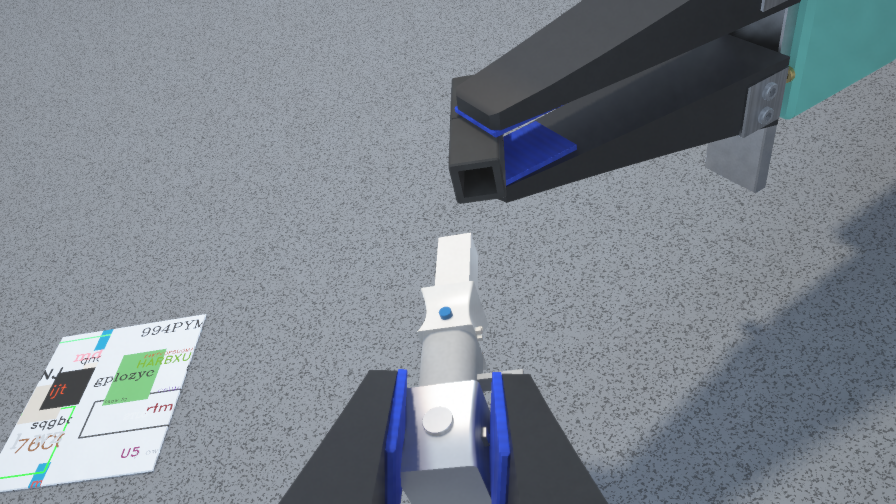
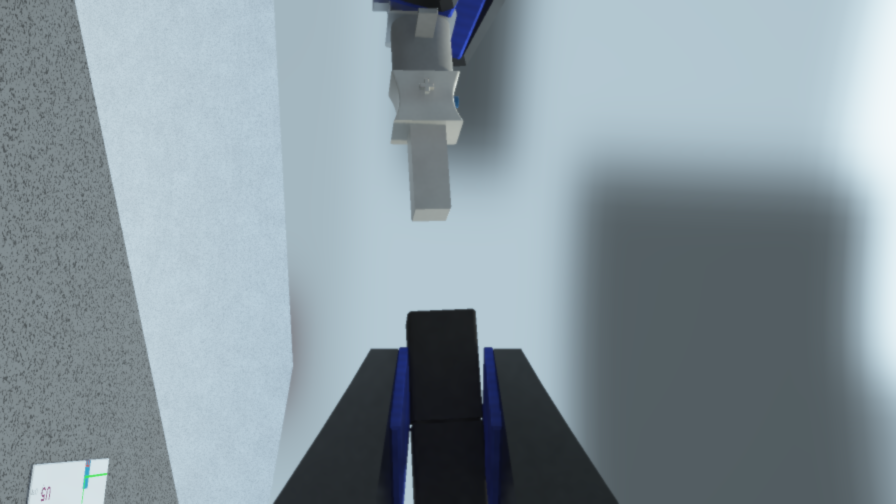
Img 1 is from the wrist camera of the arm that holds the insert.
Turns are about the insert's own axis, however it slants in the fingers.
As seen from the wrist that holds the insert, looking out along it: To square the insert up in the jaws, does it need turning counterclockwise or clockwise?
clockwise

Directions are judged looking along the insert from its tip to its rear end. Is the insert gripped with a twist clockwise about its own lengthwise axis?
yes

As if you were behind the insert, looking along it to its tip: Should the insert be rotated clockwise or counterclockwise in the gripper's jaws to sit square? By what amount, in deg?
15° clockwise
